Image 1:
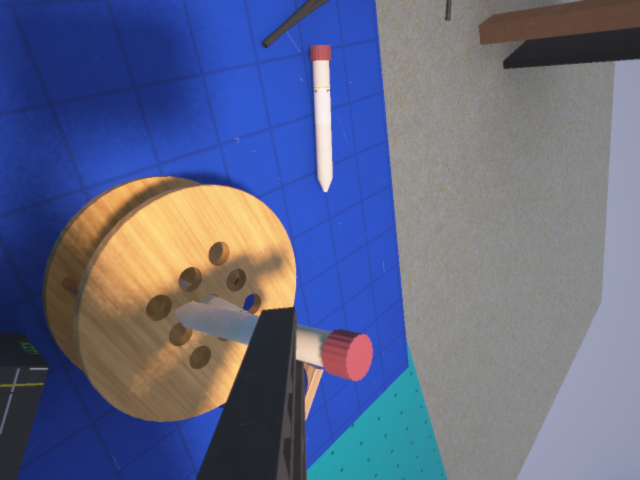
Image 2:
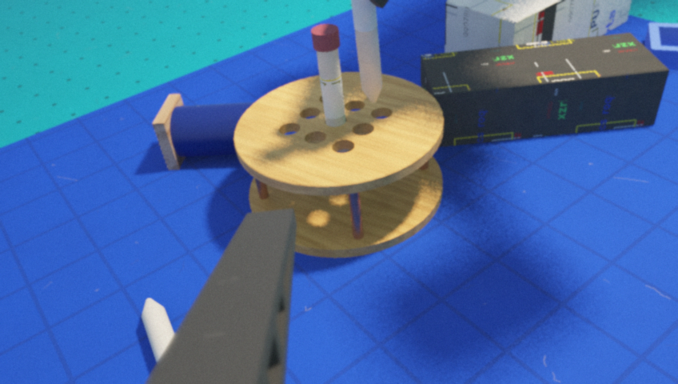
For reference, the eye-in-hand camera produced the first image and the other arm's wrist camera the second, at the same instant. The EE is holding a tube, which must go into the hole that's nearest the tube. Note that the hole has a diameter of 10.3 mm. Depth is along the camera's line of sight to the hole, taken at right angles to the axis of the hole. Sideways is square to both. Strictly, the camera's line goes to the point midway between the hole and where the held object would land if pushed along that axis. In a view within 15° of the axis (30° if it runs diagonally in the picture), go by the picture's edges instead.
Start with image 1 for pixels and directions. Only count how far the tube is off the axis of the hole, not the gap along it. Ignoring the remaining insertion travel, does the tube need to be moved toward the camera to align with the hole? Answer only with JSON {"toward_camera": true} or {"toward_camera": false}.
{"toward_camera": true}
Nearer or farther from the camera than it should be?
farther
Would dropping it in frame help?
Yes
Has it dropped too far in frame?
No
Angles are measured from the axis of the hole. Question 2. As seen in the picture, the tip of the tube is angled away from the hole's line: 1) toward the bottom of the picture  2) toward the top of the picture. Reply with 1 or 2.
1
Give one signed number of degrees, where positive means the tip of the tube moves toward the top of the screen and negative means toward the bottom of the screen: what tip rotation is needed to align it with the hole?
9
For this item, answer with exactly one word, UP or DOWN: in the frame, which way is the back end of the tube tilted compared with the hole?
UP
